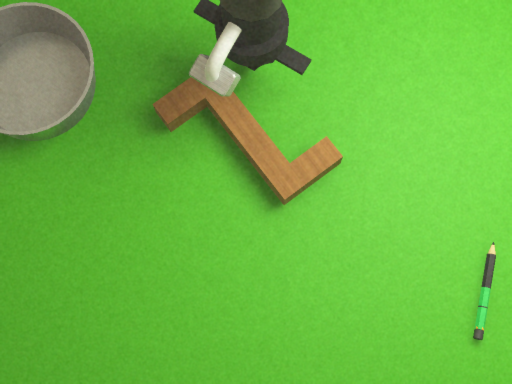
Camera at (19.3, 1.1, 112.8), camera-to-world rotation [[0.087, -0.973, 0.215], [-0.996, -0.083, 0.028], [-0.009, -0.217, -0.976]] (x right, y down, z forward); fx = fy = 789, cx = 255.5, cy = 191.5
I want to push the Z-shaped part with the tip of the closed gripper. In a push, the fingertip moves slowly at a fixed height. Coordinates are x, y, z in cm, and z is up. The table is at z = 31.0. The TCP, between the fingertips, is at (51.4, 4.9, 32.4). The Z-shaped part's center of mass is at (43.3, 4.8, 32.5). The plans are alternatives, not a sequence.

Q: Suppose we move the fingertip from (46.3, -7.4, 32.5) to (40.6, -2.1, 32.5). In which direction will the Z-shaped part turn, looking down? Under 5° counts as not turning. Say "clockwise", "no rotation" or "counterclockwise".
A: clockwise

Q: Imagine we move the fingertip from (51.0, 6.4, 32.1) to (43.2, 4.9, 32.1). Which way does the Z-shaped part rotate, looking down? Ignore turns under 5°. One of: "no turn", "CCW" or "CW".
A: CCW

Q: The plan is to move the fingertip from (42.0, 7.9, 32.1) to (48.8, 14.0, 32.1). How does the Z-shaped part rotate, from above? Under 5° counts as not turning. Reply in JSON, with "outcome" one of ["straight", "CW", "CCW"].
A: {"outcome": "CW"}

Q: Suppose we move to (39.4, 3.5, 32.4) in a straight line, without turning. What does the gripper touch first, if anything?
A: The Z-shaped part

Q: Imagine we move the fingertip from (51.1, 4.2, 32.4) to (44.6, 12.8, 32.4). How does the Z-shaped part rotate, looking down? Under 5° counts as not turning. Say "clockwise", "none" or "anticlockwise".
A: anticlockwise

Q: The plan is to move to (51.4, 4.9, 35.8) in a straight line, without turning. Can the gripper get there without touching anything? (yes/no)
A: yes
